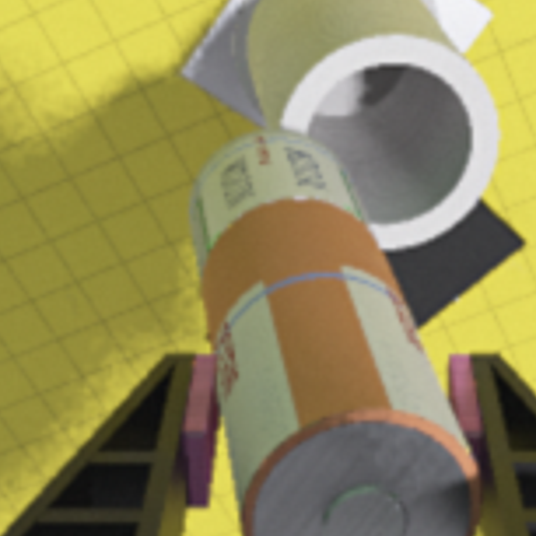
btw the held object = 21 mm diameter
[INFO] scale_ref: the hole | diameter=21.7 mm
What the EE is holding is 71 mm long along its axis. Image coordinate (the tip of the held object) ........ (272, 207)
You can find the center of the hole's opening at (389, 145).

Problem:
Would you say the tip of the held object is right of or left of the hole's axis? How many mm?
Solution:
left, 17 mm
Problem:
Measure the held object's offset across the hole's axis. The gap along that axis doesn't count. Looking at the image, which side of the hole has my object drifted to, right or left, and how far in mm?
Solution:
Left, 17 mm
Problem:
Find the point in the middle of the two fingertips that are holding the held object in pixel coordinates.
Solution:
(332, 389)
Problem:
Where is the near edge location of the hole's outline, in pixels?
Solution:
(361, 68)
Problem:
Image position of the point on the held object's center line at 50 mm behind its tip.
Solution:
(329, 402)
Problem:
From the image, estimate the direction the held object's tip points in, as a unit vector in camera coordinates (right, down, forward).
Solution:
[-0.15, -0.47, 0.87]
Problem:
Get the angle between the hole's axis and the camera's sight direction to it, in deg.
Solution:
22°
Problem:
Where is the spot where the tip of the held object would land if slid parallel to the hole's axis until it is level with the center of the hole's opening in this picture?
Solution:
(270, 200)
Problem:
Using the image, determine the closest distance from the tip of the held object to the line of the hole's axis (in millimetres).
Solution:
17 mm
